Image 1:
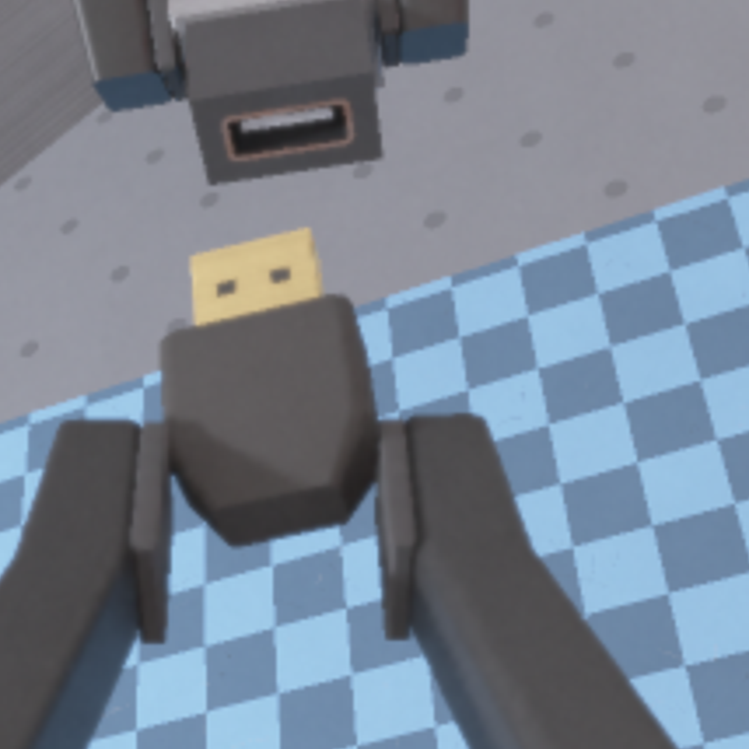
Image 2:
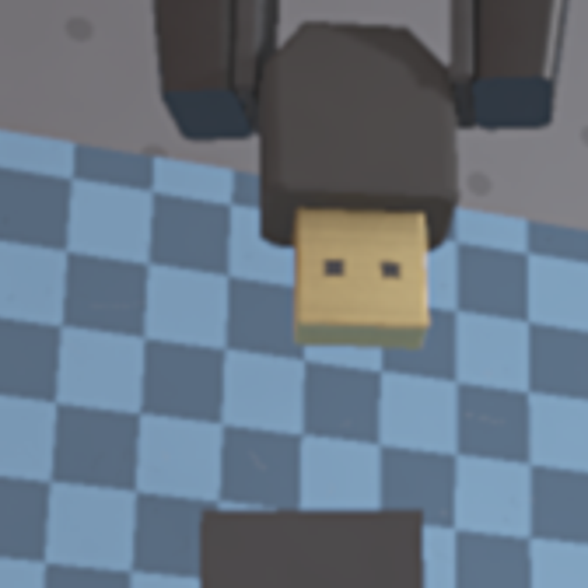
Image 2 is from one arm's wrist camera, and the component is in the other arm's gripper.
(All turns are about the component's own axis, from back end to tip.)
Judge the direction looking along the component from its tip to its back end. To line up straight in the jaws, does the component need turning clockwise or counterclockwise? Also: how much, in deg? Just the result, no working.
13.5 degrees counterclockwise
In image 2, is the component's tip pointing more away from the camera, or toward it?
toward
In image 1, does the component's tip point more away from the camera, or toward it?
away
